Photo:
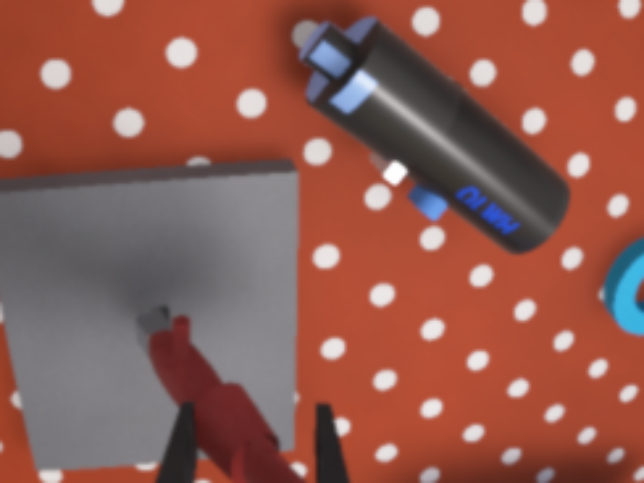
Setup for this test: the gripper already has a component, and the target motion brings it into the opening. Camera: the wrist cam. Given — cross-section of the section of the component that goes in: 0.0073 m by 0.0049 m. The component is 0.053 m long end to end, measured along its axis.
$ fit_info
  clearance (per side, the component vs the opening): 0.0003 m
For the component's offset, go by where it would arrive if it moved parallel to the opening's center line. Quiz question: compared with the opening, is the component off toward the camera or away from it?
Toward it
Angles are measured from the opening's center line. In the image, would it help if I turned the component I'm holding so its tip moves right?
Yes
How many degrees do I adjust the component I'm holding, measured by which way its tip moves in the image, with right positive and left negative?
24°
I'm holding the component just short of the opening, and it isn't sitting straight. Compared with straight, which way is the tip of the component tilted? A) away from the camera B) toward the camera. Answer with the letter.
B
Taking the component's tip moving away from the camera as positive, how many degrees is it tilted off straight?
-7°
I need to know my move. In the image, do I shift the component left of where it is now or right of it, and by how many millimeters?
Right of it, 1.6 mm
